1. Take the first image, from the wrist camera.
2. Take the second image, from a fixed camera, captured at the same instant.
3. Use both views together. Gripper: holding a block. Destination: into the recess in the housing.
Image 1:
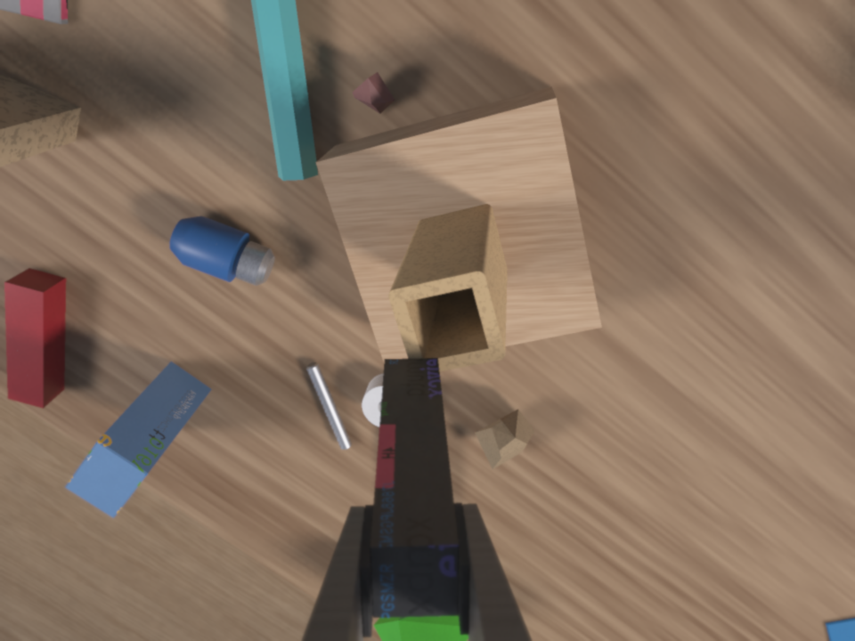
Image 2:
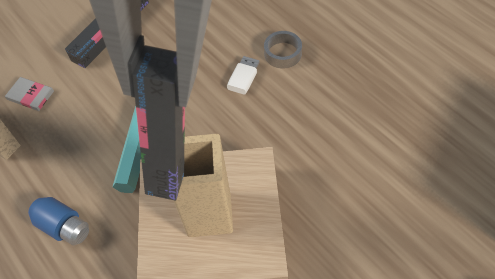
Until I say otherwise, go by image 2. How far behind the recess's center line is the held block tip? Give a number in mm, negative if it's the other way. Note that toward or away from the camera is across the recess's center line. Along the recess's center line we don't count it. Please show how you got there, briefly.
Image 2: leading end at (164, 184), recess at (194, 159)
Image 1: leading end at (411, 382), recess at (447, 325)
Let g be the gap along the axis, d the offset away from image 2's camera, and s the offset to the right in image 2
s ≈ -18.2 mm
In image 2 it looks -8.3 mm out along the axis: 0.52 g + 0.86 d + 0.05 s = -8.3
In image 1 it looks 19.0 mm out along the axis: 0.44 g - 0.69 d - 0.58 s = 19.0
Solving: g = 2.9 mm, d = -10.4 mm
So: -10.4

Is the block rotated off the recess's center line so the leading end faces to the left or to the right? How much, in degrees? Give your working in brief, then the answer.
Leading end at (164, 184)
50 mm back along its center line: (162, 124)
If it were straight, that would be at (143, 130)
The difference has a component of 19.6 px to the right
At about 2.36 px/mm, that's 19.6 / 2.36 = 8.3 mm
Its back end leans asin(8.3 / 50) = 10° that way, so its leading end points to the left
So: left, 10°

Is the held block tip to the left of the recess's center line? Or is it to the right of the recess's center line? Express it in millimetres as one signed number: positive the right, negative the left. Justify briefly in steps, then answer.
Leading end at (164, 184), recess at (194, 159)
Gap along the axis ≈ 3.0 mm
Pushed straight in, it lands at (165, 186)
Its miss has a component of 35.5 px to the left
Scale that way ≈ 1.95 px/mm
Offset = 35.5 / 1.95 = 18.2 mm
So: -18.2

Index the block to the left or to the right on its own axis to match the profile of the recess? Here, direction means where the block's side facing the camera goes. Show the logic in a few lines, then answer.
Across its leading end, its midline runs from (149, 180) to (180, 187)
Matched to the recess, that would run from (148, 184) to (180, 183)
So it's rolled about 15° to the left
So: right
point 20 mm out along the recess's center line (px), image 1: (441, 357)
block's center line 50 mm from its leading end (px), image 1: (413, 472)
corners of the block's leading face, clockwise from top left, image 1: (384, 358), (438, 357), (438, 406), (385, 407)
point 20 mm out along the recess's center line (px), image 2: (188, 138)
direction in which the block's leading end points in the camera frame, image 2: [-0.10, 0.58, 0.81]
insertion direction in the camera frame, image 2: [0.05, 0.53, 0.85]
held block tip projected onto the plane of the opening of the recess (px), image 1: (413, 377)
